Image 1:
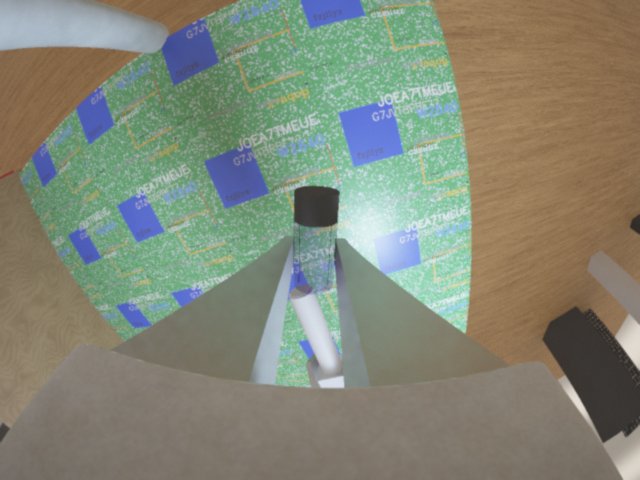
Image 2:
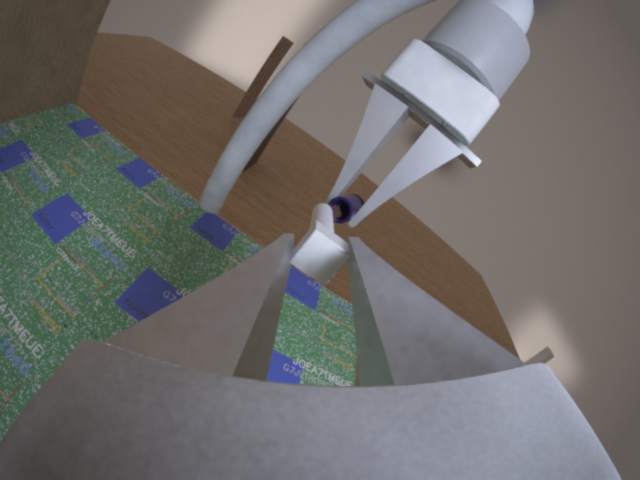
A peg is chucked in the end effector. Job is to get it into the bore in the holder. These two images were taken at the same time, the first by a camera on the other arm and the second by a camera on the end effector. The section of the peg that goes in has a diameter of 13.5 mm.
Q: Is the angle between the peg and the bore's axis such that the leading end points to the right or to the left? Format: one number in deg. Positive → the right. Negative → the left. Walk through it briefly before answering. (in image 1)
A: Leading end at x=300, y=290
50 mm back along its center line: x=327, y=355
If it were straight, that would be at x=299, y=354
The difference has a component of 27.8 px to the right
At about 1.61 px/mm, that's 27.8 / 1.61 = 17.3 mm
Its tail end leans asin(17.3 / 50) = 20° that way, so its leading end points to the left
Final answer: -20
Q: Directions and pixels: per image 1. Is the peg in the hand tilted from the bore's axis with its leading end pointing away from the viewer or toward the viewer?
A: Away
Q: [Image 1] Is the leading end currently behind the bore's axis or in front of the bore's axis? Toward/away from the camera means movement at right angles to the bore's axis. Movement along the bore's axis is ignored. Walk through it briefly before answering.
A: Image 1: leading end at x=300, y=290, bore at x=313, y=283
Image 2: leading end at x=322, y=212, bore at x=339, y=210
Let g be the gap along the axis, d the offset away from image 1's camera, and s the offset to the right in image 1
s ≈ -6.6 mm
In image 1 it looks 3.8 mm out along the axis: 0.84 g - 0.54 d - 0.02 s = 3.8
In image 2 it looks 11.4 mm out along the axis: 0.29 g + 0.85 d - 0.45 s = 11.4
Solving: g = 8.8 mm, d = 6.9 mm
Final answer: Behind
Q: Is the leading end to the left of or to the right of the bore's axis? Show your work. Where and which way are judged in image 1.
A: Leading end at x=300, y=290, bore at x=313, y=283
Gap along the axis ≈ 8.8 mm
Pushed straight in, it lands at x=300, y=276
Its miss has a component of 13.2 px to the left
Scale that way ≈ 2.0 px/mm
Offset = 13.2 / 2.0 = 6.6 mm
Final answer: Left
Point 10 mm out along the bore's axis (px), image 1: x=312, y=300
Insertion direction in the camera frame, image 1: [0.05, -0.93, -0.35]
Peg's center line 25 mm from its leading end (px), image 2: x=321, y=223
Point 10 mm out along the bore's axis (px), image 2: x=335, y=211
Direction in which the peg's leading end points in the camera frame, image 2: [0.02, -0.33, 0.94]
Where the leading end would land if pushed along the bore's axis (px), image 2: x=326, y=211
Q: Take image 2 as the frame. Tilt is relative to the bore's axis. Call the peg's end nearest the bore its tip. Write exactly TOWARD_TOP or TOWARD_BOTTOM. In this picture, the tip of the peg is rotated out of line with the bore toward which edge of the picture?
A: TOWARD_TOP
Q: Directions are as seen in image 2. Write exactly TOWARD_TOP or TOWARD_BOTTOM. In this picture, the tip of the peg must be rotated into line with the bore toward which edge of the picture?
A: TOWARD_BOTTOM
